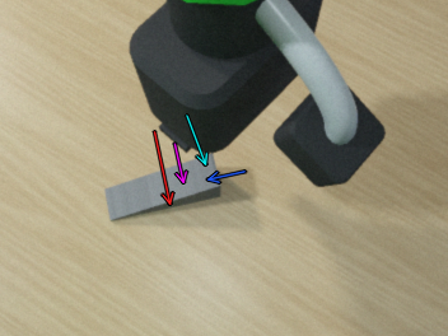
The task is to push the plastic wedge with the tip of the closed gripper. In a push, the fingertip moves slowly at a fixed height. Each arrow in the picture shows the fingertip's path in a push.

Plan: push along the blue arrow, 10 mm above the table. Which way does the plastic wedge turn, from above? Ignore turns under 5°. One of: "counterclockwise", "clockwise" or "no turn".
no turn
